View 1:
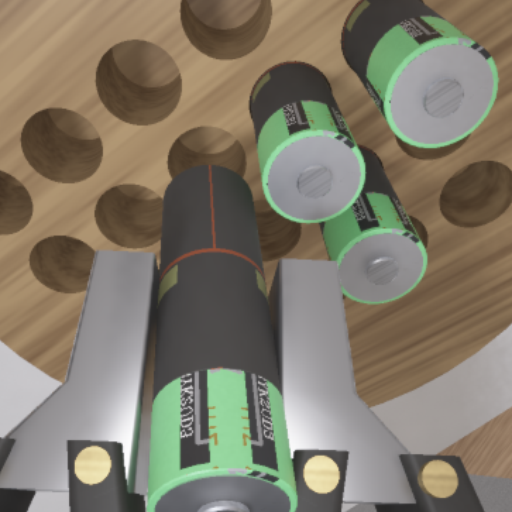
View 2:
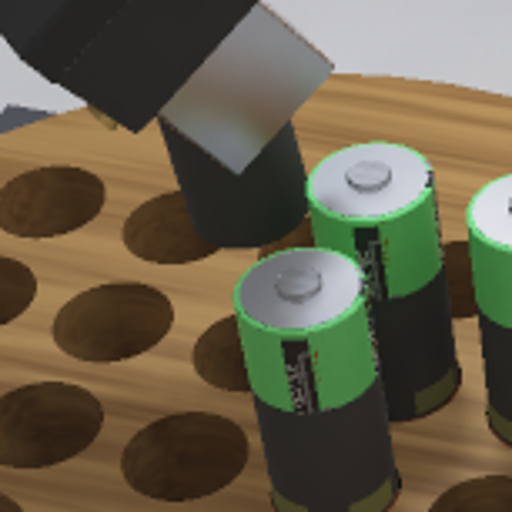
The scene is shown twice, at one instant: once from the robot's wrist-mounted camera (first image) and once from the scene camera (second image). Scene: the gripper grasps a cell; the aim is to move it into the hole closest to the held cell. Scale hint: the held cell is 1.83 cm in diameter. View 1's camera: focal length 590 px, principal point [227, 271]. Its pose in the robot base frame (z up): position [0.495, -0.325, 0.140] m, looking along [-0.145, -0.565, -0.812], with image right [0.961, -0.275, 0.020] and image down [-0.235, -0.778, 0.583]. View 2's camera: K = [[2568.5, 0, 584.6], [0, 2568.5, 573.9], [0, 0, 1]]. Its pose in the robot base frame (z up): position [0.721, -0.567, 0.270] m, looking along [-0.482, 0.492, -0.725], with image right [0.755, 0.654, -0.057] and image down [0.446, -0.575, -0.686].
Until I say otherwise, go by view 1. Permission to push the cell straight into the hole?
Not yet. Swing the cell's rear end 2° to the left and 6° toward the viewer, pivoting on its tip. Shift the cell 4 mm away from the viewer. Then slide it straight in.
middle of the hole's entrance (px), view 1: [207, 163]
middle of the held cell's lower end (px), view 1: [208, 202]
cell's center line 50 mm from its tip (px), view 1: [217, 407]
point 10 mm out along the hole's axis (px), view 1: [206, 182]
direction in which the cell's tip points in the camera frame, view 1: [-0.05, -0.66, 0.75]
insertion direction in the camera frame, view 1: [-0.02, -0.58, 0.81]
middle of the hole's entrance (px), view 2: [253, 350]
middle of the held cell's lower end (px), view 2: [251, 208]
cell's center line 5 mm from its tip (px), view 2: [244, 183]
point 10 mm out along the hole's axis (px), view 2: [243, 301]
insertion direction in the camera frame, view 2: [0.06, 0.69, 0.73]
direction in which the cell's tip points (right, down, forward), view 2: [0.12, 0.62, 0.77]
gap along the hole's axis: 26 mm
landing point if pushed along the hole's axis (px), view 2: [277, 342]
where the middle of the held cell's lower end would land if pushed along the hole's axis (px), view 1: [208, 149]

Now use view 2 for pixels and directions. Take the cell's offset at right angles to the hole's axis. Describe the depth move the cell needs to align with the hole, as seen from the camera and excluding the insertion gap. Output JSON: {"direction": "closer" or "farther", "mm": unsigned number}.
{"direction": "closer", "mm": 1}

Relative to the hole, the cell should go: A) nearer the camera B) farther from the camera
A
